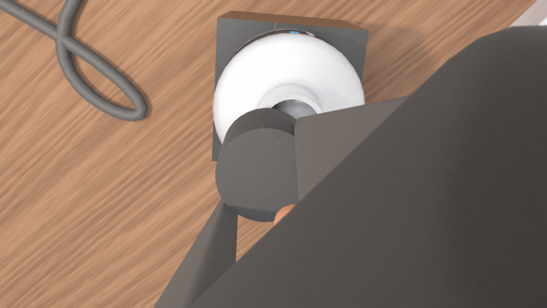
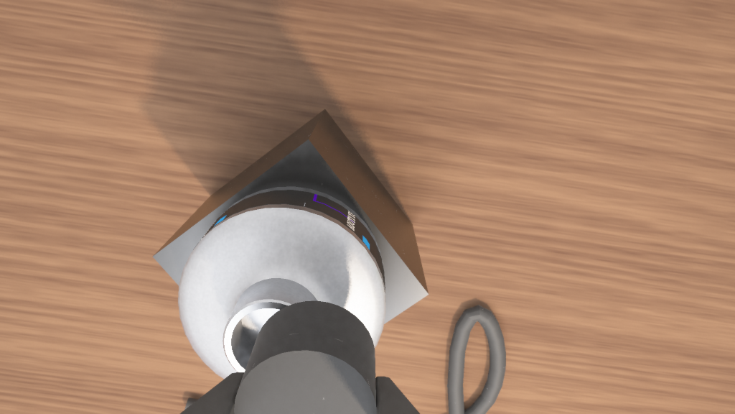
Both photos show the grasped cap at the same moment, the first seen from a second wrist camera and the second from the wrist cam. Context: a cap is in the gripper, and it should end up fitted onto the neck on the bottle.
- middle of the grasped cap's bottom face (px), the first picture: (266, 150)
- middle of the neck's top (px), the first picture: (291, 127)
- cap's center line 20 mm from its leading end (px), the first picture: (266, 174)
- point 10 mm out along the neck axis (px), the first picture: (293, 137)
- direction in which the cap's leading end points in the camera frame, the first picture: [-0.01, -0.34, 0.94]
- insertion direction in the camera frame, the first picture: [-0.01, -0.34, 0.94]
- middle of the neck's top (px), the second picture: (270, 344)
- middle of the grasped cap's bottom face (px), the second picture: (314, 355)
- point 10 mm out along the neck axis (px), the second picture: (263, 368)
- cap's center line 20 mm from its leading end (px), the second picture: (306, 409)
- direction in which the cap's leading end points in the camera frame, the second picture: [0.00, -0.28, 0.96]
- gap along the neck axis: 2.2 mm
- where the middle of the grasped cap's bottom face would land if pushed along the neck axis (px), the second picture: (315, 350)
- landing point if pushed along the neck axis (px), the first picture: (266, 147)
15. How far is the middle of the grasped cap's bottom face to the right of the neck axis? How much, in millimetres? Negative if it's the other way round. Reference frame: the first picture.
-8.4
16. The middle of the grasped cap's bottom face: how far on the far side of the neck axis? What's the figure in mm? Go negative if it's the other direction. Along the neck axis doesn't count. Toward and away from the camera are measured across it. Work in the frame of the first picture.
+6.0
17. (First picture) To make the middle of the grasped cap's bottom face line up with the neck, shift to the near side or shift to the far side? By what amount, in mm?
near side, 6.0 mm
